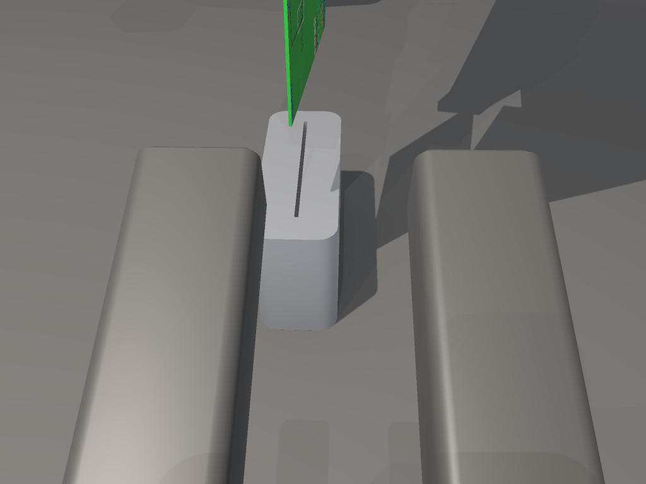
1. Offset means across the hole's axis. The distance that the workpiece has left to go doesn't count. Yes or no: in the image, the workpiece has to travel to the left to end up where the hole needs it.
Yes
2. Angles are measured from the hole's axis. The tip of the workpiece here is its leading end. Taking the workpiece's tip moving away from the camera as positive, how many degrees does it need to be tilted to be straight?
-5.3°
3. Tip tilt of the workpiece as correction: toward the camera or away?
As correction, the tip should be tilted 5.3° toward the camera.
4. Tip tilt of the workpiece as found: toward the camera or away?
As found, the tip is tilted 5.3° away from the camera.
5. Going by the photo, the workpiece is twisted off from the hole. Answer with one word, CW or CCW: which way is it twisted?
CW
